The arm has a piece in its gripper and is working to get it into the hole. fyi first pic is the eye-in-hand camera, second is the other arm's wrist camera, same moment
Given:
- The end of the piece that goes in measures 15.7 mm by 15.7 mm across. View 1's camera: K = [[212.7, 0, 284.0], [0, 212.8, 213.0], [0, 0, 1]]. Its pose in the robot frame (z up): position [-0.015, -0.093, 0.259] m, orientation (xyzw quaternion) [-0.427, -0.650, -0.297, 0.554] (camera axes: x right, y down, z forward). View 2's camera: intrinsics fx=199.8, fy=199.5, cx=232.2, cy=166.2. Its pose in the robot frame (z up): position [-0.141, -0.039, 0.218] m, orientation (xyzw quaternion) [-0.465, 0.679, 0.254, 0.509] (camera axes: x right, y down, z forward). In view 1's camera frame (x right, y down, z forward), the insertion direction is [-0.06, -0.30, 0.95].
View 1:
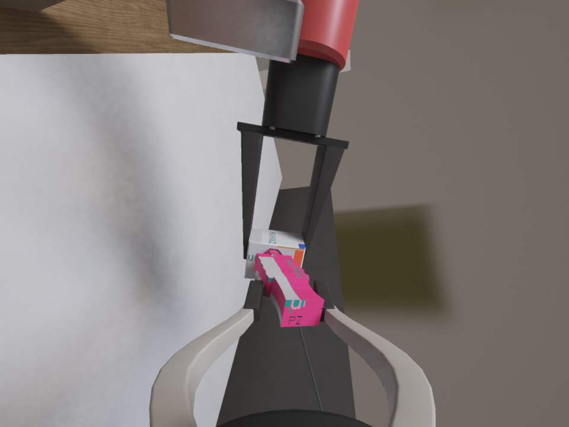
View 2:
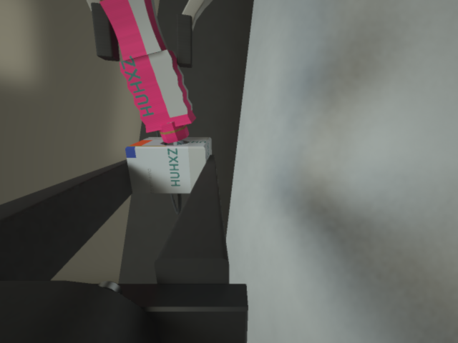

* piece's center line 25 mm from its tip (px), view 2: (162, 98)

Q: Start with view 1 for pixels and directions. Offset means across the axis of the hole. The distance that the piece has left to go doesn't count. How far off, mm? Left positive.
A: 1.6 mm
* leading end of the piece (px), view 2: (176, 138)
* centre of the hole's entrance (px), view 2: (174, 142)
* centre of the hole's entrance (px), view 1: (272, 258)

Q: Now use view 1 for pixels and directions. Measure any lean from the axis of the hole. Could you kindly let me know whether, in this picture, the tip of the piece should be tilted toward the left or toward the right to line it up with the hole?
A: The tip should be tilted toward the right.
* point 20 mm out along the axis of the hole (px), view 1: (272, 271)
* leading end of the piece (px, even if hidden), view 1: (270, 258)
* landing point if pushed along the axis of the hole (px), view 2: (177, 142)
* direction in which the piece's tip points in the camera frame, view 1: [-0.29, -0.19, 0.94]
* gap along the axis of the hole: 3.0 mm

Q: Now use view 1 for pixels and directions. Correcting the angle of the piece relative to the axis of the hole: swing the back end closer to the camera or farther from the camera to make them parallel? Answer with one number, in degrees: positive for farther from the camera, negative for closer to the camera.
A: 6

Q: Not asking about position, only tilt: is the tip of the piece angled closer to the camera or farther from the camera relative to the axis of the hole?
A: farther
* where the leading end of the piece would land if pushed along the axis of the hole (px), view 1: (270, 256)
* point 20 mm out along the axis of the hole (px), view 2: (172, 111)
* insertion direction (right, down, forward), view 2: [0.00, 0.95, 0.31]

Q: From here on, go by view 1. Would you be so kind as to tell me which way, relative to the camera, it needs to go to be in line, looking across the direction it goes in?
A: Away from the camera

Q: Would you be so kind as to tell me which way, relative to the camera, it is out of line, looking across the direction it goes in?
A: Toward the camera
